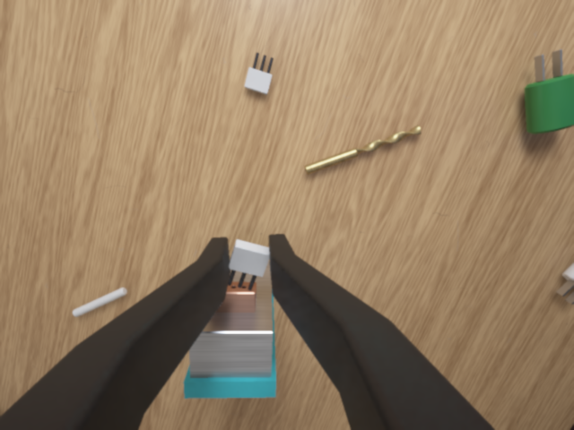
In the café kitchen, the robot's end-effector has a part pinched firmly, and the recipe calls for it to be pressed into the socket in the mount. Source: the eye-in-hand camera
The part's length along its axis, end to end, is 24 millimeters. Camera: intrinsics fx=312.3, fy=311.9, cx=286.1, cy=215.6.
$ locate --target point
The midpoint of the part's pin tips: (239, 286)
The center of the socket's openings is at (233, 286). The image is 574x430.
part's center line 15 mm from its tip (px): (248, 262)
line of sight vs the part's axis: 50°
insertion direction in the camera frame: [-0.04, 0.97, 0.24]
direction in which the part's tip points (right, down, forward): [-0.33, 0.85, 0.42]
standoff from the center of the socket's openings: 1.9 mm
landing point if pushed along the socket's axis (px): (239, 290)

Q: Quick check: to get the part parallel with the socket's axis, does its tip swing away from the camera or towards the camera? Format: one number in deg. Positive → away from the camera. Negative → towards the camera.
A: -15

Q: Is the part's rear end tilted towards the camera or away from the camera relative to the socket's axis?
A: towards

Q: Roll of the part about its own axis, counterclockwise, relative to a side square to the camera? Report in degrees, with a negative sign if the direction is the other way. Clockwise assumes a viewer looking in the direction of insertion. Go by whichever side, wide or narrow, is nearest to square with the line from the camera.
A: 8

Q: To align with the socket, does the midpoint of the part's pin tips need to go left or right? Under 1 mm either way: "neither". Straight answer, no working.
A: left

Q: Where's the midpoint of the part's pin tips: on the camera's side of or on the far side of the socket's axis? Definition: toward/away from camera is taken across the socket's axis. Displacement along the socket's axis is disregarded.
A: camera's side

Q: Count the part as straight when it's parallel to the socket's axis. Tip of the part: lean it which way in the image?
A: Right
